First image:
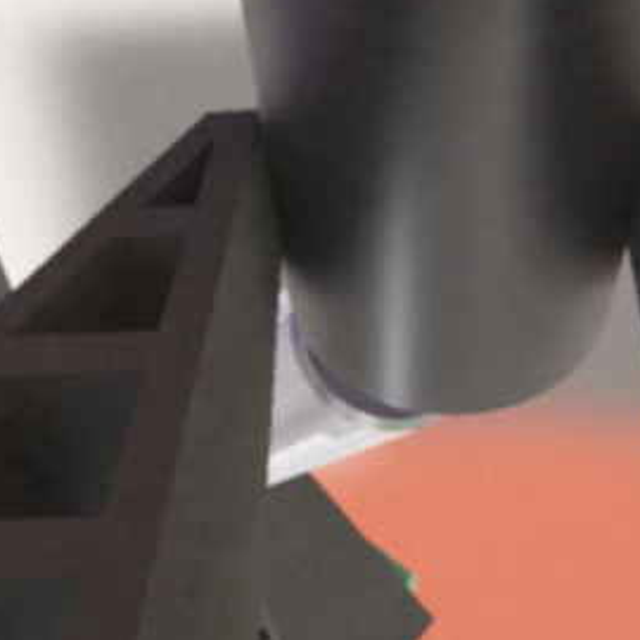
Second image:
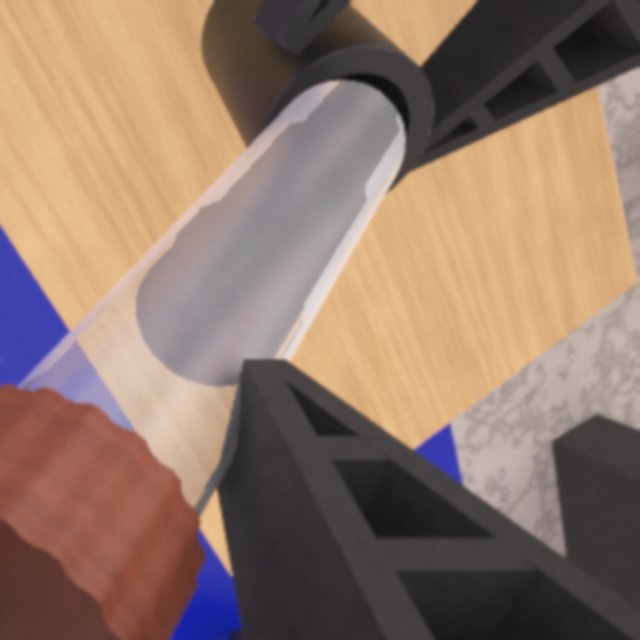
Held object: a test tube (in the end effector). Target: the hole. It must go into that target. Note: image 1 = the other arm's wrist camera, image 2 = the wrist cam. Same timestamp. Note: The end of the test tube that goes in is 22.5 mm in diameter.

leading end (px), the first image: x=390, y=328
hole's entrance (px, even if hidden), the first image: x=448, y=275
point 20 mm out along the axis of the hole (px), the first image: x=443, y=379
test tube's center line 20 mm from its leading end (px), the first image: x=330, y=366
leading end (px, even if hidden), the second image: x=336, y=147
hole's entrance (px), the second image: x=344, y=138
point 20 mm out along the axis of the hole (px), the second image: x=379, y=183
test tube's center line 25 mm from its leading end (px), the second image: x=297, y=199
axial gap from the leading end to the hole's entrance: 11.2 mm
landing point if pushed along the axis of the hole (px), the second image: x=319, y=123
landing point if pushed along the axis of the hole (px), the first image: x=389, y=265

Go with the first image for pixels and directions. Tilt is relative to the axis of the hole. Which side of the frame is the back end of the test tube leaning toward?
Left

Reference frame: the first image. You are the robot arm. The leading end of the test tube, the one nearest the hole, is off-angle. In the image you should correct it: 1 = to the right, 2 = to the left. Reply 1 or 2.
2

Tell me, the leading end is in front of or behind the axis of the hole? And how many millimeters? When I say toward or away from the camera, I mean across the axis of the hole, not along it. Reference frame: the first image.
1.2 mm behind

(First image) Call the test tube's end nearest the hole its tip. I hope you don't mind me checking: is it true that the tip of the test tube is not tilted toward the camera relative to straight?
No

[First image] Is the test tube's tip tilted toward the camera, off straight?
Yes.

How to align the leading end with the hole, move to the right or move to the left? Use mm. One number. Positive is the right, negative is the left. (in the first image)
6.0
